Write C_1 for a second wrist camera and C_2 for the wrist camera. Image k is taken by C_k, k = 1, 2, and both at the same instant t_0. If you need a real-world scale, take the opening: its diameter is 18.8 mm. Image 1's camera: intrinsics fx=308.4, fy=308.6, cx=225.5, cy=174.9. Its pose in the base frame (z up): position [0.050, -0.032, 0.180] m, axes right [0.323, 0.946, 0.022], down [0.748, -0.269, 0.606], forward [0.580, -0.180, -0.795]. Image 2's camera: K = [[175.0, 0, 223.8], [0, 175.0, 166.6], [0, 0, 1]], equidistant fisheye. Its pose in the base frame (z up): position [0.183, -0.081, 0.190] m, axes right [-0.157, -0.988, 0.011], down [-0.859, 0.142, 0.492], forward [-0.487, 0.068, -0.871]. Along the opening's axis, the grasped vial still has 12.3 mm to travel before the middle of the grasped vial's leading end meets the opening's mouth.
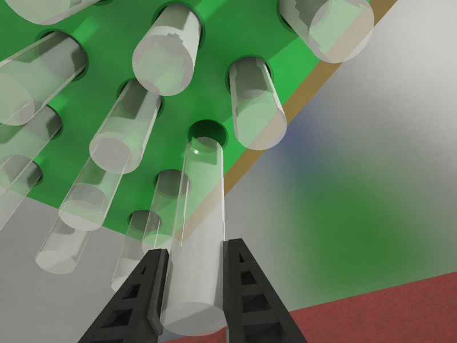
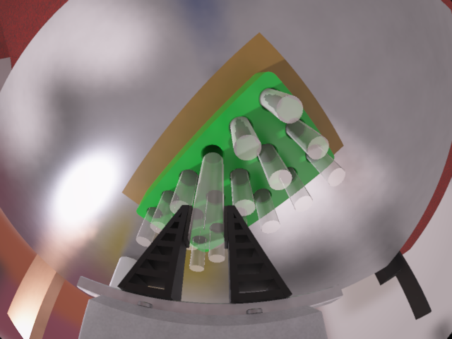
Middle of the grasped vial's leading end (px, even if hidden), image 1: (204, 152)
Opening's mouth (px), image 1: (206, 138)
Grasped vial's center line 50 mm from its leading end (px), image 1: (198, 237)
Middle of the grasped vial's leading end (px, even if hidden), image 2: (213, 161)
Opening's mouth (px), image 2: (212, 154)
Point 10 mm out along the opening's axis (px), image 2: (212, 160)
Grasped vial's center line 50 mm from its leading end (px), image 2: (209, 201)
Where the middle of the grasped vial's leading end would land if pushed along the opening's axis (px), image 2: (213, 154)
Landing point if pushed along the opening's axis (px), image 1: (205, 138)
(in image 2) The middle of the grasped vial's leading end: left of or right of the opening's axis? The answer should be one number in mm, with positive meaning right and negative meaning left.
1
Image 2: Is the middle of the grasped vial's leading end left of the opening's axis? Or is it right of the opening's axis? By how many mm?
Right, 1 mm
